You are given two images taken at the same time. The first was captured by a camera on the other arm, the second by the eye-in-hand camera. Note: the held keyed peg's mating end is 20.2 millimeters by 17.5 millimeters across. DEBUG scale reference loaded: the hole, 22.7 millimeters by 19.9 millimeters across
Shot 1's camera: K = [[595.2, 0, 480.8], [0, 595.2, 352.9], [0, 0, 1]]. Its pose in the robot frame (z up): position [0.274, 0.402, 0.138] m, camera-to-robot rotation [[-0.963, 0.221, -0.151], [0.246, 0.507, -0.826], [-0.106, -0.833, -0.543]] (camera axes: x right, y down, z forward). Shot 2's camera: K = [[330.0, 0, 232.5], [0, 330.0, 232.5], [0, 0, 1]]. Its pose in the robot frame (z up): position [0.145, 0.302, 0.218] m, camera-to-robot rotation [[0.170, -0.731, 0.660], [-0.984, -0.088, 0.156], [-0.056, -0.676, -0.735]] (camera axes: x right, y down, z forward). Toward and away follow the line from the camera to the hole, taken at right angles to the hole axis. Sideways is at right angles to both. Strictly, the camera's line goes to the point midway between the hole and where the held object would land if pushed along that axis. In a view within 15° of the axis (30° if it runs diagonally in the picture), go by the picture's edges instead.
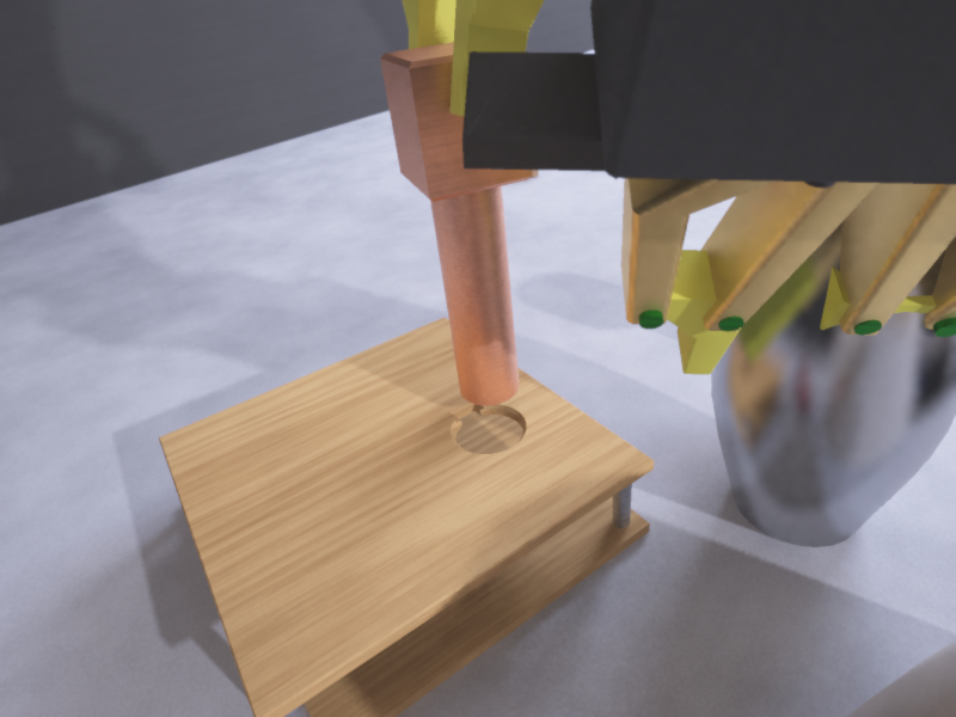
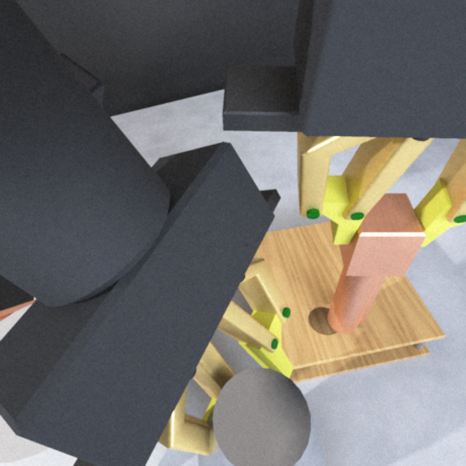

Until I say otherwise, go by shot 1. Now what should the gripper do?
Roll the held keyed peg 13° anticlockwise, as seen from its upper end. Shift the held keyed peg 1.8 mm to the left and 9.7 mm toward the viewer. Then push it straight in.
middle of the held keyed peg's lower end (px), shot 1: [489, 388]
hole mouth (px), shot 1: [488, 427]
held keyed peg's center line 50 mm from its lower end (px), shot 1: [470, 227]
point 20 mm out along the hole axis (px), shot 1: [480, 370]
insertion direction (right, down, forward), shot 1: [0.11, 0.83, 0.54]
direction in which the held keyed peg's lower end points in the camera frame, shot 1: [0.11, 0.83, 0.54]
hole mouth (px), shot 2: [324, 318]
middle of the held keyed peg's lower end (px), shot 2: [342, 320]
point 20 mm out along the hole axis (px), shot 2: [329, 301]
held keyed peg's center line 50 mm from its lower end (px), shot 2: [361, 271]
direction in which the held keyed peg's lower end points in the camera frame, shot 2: [0.06, 0.68, 0.73]
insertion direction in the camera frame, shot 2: [0.06, 0.68, 0.73]
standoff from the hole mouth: 6.5 mm
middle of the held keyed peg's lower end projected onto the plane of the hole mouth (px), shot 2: [340, 325]
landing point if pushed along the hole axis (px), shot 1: [491, 406]
